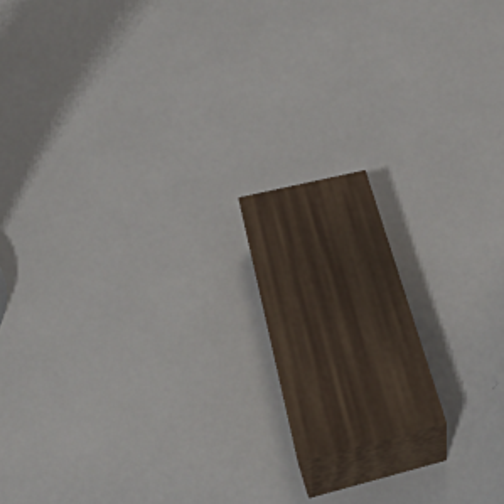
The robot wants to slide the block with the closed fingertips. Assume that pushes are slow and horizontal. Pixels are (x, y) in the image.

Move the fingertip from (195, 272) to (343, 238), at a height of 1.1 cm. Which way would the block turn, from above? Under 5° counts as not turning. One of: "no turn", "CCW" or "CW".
CW
